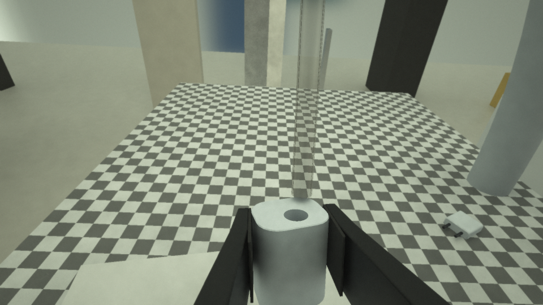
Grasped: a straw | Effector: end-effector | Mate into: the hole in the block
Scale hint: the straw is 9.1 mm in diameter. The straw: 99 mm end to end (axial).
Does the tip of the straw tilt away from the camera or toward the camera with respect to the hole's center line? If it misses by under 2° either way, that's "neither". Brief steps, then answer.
If it were straight, the straw would be seen about 66° from end-on
It's seen about 67° from end-on
Its back end leans 67 - 66 = 1° away from the camera, so its tip points toward the camera
Answer: neither

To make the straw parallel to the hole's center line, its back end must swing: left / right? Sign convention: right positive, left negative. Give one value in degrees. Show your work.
Tip at (301, 194)
50 mm back along its center line: (308, 77)
If it were straight, that would be at (304, 77)
The difference has a component of 4.1 px right
At about 2.55 px/mm, that's 4.1 / 2.55 = 1.6 mm
Its back end leans asin(1.6 / 50) = 2° that way, so its tip points left
Answer: -2

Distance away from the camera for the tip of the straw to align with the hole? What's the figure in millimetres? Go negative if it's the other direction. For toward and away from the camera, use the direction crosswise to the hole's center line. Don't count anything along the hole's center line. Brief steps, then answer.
Tip at (301, 194), hole at (295, 214)
Gap along the axis ≈ 2.2 mm
Pushed straight in, it lands at (301, 198)
Its miss has a component of 16.3 px away from the camera
Scale that way ≈ 1.1 px/mm
Offset = 16.3 / 1.1 = 14.8 mm
Answer: -14.8

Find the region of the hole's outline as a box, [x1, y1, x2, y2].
[283, 209, 308, 221]

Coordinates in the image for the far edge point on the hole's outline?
(296, 209)

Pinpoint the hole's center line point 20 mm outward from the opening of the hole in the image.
(296, 166)

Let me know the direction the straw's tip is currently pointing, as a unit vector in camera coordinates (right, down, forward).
[-0.03, 0.97, 0.26]
